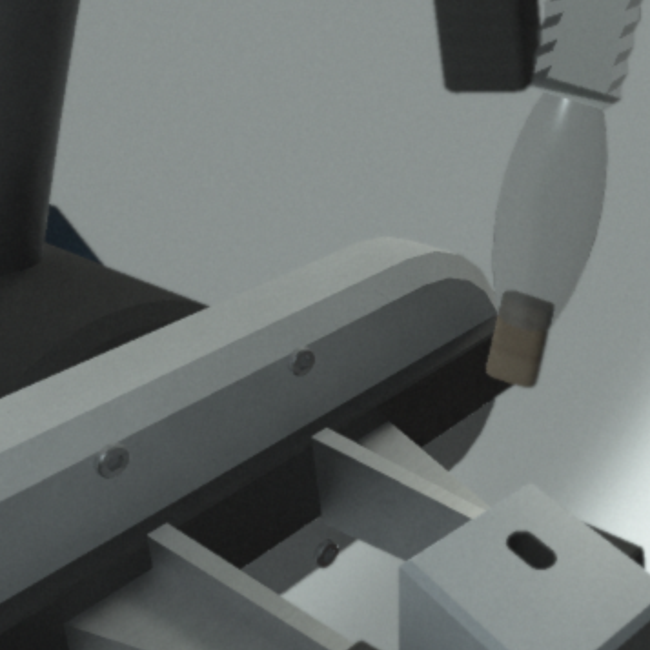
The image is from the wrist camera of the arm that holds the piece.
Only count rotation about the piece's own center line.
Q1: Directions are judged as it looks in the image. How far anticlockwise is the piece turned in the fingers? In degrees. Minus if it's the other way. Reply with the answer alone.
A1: -13.3
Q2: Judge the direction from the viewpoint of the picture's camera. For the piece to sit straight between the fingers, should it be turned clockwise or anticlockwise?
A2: anticlockwise
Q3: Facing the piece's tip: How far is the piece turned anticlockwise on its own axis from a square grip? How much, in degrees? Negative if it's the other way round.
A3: +13.3
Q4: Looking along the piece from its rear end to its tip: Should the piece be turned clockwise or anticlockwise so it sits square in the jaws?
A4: anticlockwise
